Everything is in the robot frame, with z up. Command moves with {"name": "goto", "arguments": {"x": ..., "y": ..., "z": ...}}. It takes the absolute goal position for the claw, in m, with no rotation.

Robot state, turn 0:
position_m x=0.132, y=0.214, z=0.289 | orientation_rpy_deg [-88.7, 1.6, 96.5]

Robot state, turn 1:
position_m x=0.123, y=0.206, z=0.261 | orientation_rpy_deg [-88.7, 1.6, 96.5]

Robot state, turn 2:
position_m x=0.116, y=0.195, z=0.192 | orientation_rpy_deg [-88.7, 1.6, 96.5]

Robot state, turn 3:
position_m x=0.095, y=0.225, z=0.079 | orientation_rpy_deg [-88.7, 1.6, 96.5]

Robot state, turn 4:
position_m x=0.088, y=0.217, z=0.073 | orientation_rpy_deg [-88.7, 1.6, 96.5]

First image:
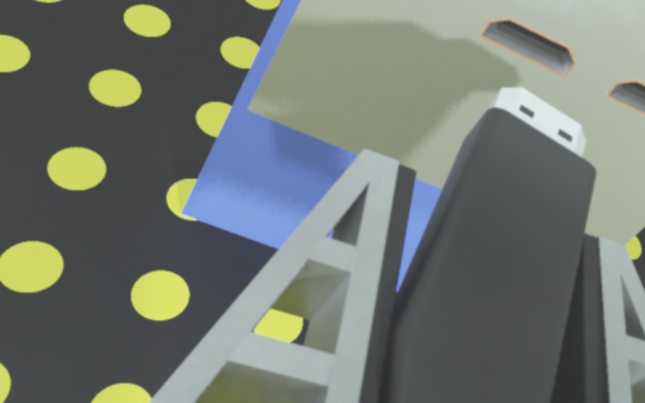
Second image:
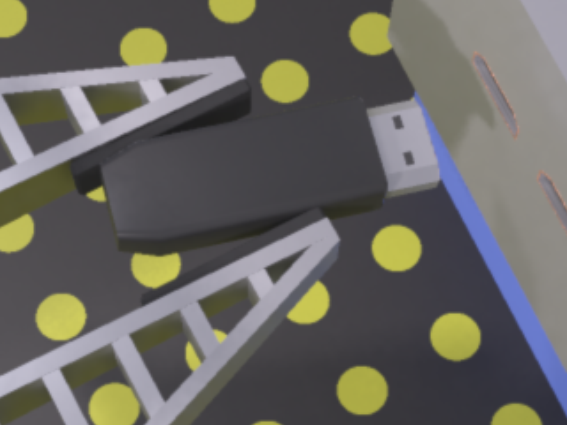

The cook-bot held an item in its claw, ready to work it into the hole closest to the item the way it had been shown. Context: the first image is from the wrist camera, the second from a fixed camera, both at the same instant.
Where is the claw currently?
x=0.088, y=0.217, z=0.073

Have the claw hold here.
{"name": "goto", "arguments": {"x": 0.088, "y": 0.217, "z": 0.073}}

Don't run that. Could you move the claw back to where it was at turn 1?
{"name": "goto", "arguments": {"x": 0.123, "y": 0.206, "z": 0.261}}
